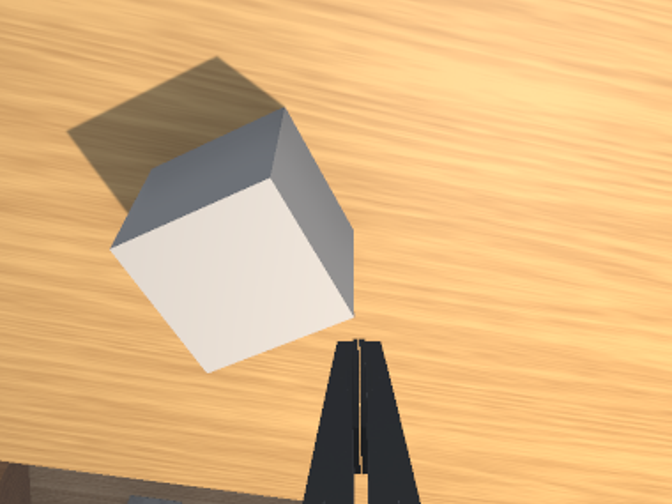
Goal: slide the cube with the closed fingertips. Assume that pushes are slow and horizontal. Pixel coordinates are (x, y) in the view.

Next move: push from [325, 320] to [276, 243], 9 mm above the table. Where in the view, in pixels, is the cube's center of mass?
[246, 238]

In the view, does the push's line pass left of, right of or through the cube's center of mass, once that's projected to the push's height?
Through it

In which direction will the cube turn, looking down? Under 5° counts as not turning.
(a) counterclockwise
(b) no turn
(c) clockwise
b
